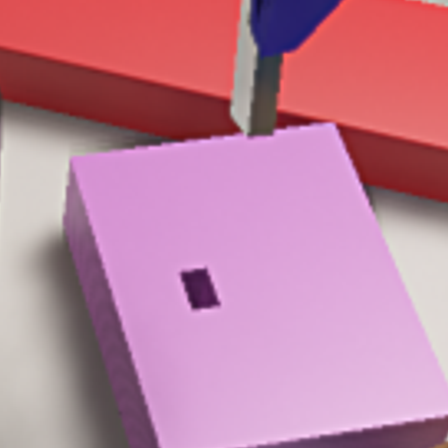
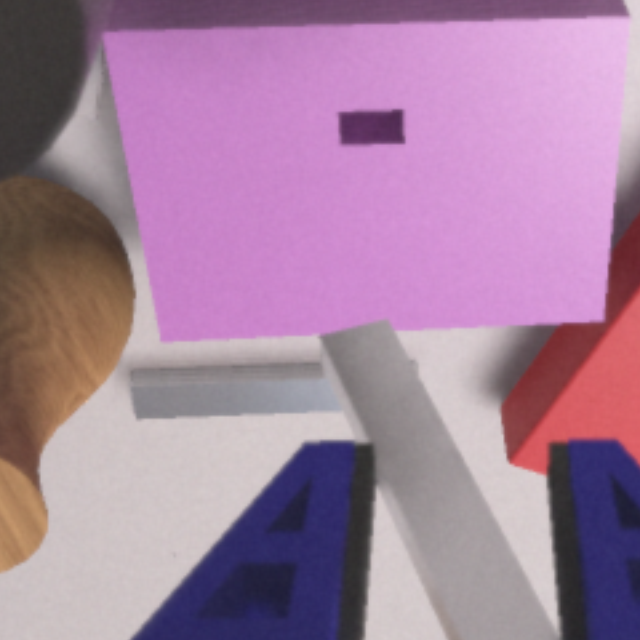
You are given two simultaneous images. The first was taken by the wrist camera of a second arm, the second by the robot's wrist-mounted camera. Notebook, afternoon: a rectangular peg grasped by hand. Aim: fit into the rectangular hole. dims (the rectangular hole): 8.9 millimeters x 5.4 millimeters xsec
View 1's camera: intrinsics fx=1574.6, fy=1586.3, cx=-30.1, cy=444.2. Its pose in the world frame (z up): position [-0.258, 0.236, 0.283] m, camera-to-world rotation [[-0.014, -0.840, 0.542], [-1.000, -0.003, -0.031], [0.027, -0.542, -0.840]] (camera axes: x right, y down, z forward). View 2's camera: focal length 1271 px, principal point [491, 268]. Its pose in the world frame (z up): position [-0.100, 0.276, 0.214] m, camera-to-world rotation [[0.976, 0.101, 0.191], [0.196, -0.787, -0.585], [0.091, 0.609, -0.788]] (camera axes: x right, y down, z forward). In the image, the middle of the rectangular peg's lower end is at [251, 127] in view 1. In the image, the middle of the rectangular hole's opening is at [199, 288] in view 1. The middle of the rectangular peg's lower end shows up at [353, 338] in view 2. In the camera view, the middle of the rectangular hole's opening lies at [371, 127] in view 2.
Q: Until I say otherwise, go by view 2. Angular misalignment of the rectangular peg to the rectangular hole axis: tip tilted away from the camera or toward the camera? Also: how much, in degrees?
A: 0°

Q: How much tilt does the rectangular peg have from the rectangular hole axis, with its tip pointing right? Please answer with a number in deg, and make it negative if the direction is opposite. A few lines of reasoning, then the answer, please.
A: Tip at [353, 338]
30 mm back along its center line: [452, 539]
If it were straight, that would be at [354, 553]
The difference has a component of 98.6 px right
At about 10.92 px/mm, that's 98.6 / 10.92 = 9.0 mm
Its back end leans asin(9.0 / 30) = 17° that way, so its tip points left
Final answer: -17

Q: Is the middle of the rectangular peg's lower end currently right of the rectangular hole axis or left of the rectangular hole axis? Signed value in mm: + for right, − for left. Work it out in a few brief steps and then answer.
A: Tip at [353, 338], rectangular hole at [371, 127]
Gap along the axis ≈ 42.6 mm
Pushed straight in, it lands at [351, 134]
Its miss has a component of 20.4 px left
Scale that way ≈ 7.4 px/mm
Offset = 20.4 / 7.4 = 2.8 mm
Final answer: -2.8
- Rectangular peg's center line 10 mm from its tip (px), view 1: [258, 66]
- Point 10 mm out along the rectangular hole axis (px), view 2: [373, 168]
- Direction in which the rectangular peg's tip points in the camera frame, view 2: [-0.39, -0.58, 0.72]
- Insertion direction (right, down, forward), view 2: [-0.09, -0.61, 0.79]
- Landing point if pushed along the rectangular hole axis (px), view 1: [208, 300]
